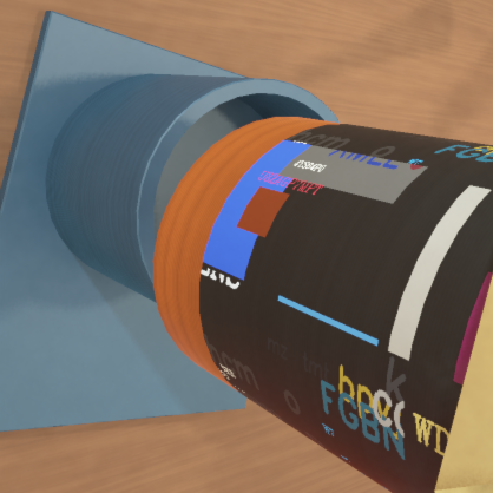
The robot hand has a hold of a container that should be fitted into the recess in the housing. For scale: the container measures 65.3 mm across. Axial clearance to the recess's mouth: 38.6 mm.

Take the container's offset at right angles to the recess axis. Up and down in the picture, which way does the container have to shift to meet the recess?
Up
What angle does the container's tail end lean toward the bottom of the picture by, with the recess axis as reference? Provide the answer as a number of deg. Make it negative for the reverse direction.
1.4
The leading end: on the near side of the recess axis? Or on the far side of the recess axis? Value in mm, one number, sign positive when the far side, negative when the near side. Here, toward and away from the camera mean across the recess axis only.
-19.7
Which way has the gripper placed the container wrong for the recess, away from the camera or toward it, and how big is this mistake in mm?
Toward the camera, 19.7 mm.
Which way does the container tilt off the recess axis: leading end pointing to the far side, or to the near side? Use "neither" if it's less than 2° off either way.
neither
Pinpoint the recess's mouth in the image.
(264, 206)
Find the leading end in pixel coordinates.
(277, 246)
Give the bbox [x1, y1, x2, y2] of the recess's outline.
[154, 94, 350, 317]
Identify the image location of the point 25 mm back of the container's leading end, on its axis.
(342, 270)
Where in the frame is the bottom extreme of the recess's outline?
(228, 317)
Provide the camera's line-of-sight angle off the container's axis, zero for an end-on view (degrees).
37.9°
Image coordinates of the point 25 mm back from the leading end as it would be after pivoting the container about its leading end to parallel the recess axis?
(342, 267)
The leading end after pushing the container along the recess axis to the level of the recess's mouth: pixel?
(199, 220)
